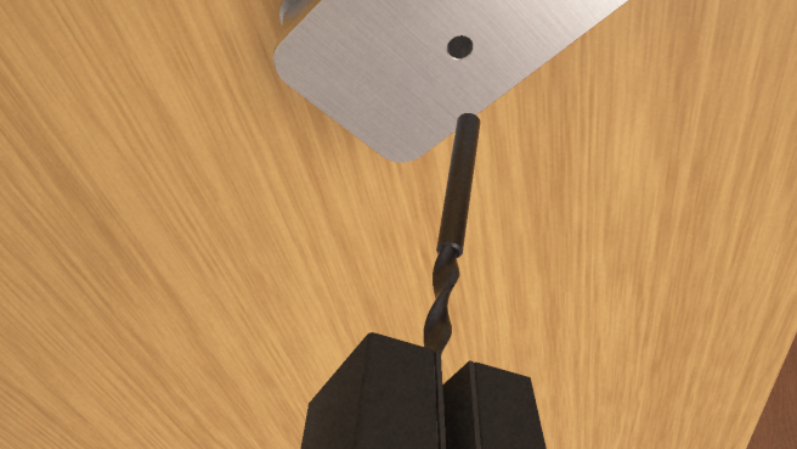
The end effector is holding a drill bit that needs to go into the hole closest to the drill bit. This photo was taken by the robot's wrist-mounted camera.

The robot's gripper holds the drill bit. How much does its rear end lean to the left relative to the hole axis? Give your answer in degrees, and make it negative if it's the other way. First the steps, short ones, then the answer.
Leading end at (468, 120)
30 mm back along its center line: (449, 248)
If it were straight, that would be at (482, 243)
The difference has a component of 32.7 px to the left
At about 6.3 px/mm, that's 32.7 / 6.3 = 5.2 mm
Its rear end leans asin(5.2 / 30) = 10° that way, so its leading end points to the right
=> 10
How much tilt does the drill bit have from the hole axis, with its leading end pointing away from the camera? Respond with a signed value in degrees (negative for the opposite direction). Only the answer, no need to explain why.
-2
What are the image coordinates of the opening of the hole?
(460, 48)
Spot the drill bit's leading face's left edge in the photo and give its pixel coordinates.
(459, 120)
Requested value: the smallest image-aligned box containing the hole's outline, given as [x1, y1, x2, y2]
[447, 36, 472, 59]
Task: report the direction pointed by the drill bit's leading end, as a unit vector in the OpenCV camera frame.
[0.16, -0.83, 0.53]
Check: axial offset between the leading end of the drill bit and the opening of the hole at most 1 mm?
No
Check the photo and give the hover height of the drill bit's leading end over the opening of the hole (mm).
25.1 mm
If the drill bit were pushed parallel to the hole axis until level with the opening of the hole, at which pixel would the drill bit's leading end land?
(460, 40)
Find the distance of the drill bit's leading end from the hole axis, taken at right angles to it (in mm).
1.8 mm
